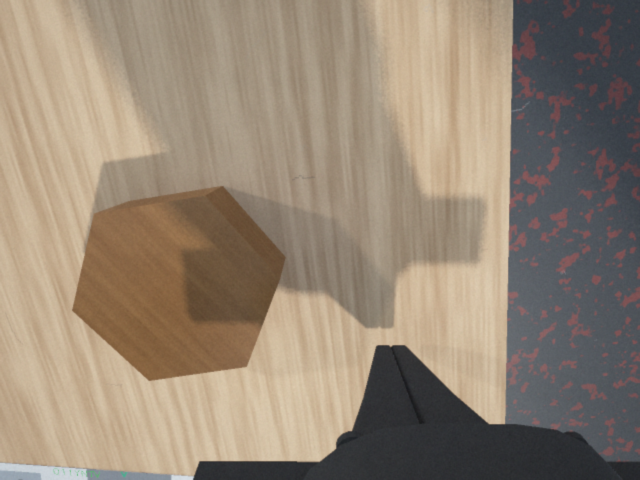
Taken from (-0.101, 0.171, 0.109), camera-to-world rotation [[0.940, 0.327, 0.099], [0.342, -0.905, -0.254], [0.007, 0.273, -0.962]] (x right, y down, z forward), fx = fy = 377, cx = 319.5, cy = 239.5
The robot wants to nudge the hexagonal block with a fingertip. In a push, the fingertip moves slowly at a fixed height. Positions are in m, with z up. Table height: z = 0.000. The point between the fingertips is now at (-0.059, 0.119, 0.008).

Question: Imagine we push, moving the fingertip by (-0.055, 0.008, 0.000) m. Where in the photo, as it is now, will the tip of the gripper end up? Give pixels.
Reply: (224, 268)

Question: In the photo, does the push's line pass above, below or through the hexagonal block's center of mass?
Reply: Above it

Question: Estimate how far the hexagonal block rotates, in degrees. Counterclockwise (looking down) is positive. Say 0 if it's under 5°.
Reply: 16
